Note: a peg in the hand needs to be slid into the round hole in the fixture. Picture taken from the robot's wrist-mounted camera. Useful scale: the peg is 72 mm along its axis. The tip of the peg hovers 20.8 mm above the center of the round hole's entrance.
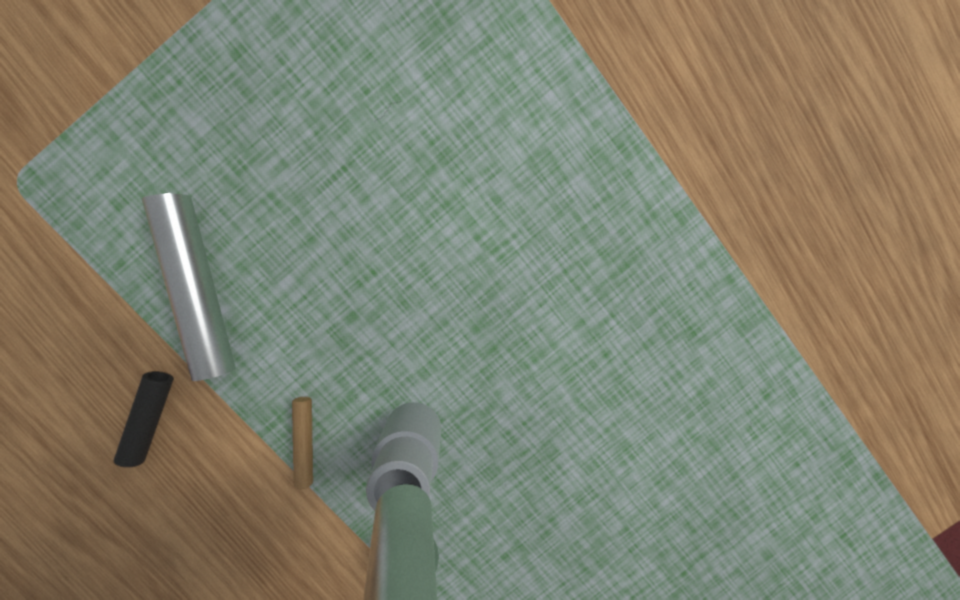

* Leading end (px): [403, 509]
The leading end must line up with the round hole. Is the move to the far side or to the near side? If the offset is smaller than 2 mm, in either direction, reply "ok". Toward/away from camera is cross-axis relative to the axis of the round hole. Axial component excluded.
Far side
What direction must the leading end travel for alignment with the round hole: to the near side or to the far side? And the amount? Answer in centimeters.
Far side, 0.89 cm
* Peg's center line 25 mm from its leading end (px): [400, 589]
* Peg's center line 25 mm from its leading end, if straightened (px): [387, 584]
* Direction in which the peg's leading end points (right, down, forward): [-0.17, -0.18, 0.97]
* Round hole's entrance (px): [397, 491]
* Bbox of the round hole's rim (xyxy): [373, 469, 421, 513]
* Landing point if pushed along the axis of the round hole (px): [412, 468]
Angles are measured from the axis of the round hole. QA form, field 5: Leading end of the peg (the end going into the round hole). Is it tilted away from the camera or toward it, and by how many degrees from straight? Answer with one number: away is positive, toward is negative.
-2°
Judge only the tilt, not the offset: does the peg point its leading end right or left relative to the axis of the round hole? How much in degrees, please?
Left, 7°
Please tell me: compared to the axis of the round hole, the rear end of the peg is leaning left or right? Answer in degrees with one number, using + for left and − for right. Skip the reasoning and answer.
-7
